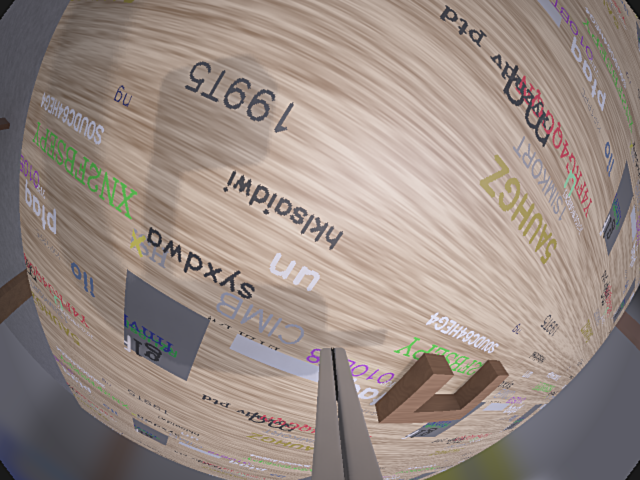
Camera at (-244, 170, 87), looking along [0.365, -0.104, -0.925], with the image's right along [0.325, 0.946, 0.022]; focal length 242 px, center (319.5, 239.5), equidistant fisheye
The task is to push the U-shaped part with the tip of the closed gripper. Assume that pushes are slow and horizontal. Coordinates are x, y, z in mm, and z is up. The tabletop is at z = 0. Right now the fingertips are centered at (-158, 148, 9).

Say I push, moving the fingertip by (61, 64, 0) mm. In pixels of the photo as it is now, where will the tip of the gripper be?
(454, 373)

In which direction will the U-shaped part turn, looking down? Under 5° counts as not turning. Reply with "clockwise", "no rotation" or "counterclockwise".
clockwise
